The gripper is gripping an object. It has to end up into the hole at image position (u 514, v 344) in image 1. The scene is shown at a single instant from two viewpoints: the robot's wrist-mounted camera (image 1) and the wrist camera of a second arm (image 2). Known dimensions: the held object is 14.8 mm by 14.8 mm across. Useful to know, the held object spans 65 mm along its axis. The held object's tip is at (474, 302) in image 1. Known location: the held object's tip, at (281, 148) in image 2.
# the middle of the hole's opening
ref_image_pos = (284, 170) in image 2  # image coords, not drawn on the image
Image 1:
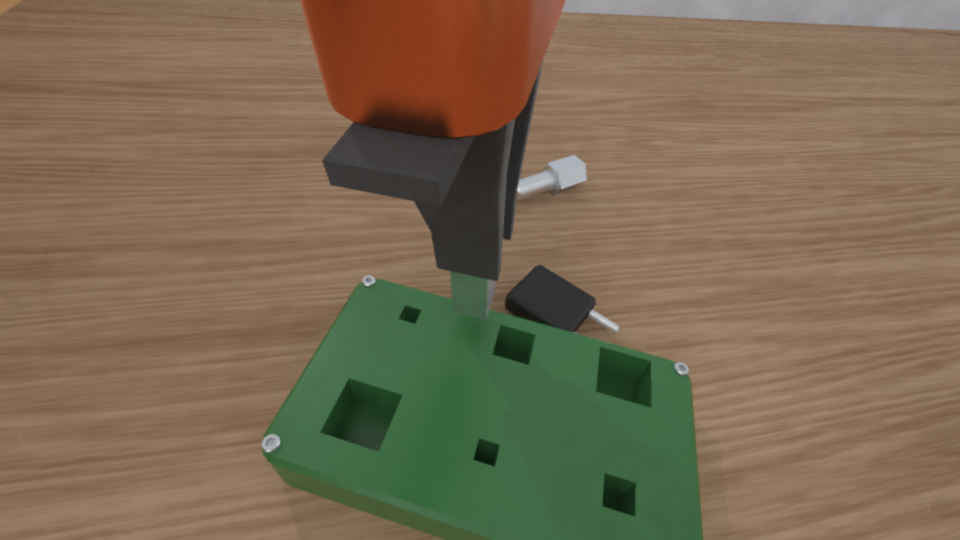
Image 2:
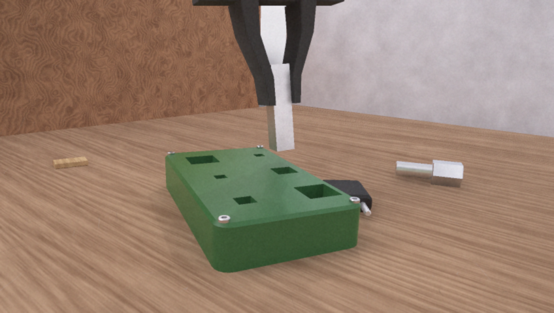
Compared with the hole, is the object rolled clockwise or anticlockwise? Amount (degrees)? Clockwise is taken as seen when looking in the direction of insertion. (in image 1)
0°
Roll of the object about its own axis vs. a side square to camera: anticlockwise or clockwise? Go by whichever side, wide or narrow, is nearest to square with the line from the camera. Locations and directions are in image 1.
clockwise
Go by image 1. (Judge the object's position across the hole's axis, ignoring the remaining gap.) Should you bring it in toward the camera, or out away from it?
In toward the camera
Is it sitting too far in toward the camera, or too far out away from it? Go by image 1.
Too far out away from it
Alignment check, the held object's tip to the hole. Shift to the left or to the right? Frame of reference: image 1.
right
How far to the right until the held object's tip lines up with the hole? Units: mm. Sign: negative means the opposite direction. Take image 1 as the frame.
21.1
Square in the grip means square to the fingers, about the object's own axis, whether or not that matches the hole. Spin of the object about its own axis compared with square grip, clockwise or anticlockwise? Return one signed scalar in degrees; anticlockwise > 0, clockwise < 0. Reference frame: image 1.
0
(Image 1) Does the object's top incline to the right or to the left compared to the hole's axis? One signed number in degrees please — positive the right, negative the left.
-5
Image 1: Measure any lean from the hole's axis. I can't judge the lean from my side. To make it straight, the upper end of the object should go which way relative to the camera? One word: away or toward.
away
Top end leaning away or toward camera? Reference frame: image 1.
toward
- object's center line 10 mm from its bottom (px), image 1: (474, 288)
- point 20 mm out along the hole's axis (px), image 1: (522, 317)
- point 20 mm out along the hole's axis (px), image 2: (285, 143)
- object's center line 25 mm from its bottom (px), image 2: (279, 117)
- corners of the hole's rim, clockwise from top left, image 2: (269, 168), (289, 166), (298, 172), (278, 174)
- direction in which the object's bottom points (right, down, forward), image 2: [0.07, 0.97, 0.22]
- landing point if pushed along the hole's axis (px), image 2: (281, 162)
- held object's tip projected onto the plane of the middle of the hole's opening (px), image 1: (472, 316)
